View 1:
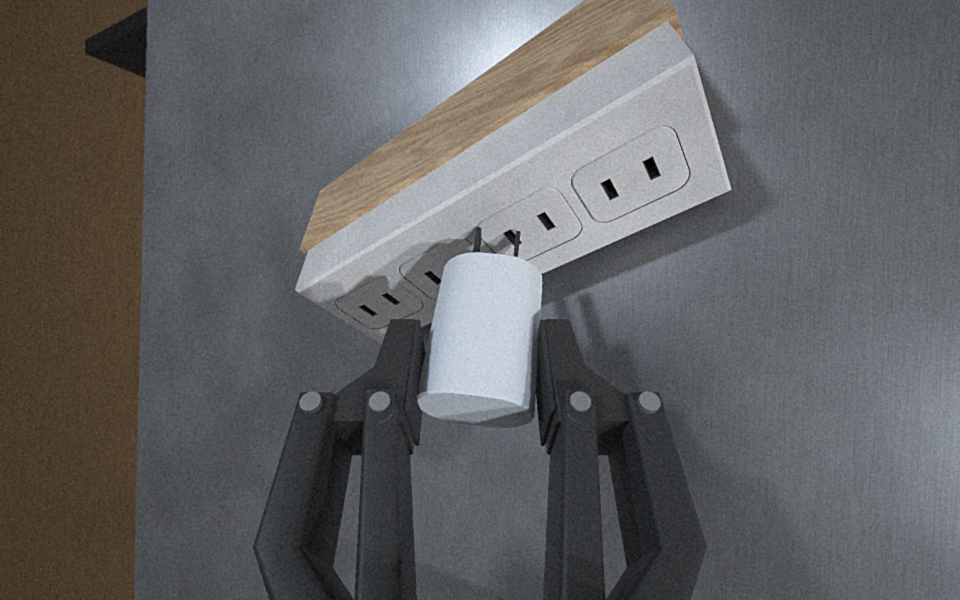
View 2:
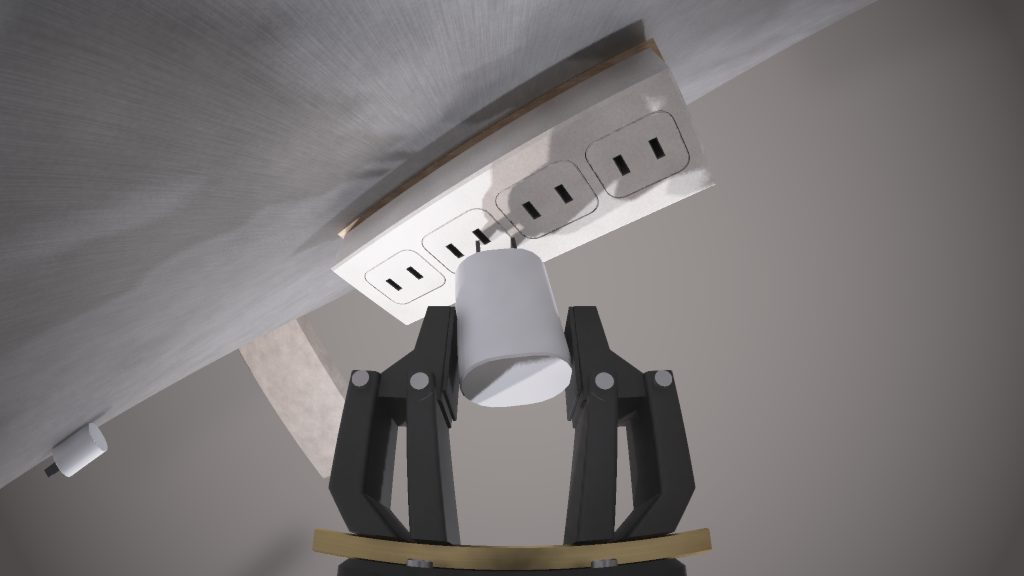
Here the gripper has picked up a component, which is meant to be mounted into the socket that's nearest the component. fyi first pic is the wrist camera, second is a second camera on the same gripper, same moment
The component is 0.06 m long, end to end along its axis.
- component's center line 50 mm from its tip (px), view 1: [479, 375]

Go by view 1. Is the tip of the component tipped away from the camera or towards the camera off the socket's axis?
towards

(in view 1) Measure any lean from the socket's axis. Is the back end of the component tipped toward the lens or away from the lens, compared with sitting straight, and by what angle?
Away from the lens, 4.6°
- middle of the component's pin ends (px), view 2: [495, 245]
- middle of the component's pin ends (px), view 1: [498, 234]
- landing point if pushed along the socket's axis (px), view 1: [498, 231]

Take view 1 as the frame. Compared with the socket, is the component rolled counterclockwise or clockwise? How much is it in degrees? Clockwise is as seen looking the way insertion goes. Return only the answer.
clockwise, 34.6°

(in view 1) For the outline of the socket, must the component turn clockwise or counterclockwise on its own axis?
counterclockwise
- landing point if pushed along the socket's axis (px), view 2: [495, 242]
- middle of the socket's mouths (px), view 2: [467, 244]
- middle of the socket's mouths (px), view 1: [529, 230]
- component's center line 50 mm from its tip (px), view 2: [512, 353]
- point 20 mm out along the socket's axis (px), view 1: [534, 274]

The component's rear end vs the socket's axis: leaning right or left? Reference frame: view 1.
left

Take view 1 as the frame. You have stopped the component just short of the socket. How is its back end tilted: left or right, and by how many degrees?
Left, 8.8°
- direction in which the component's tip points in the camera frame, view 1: [0.13, -0.83, 0.54]
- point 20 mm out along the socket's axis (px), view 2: [462, 284]

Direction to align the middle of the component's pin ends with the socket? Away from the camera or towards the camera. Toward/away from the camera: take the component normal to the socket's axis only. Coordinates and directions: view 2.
away

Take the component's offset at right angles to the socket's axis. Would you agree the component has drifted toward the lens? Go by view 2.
Yes
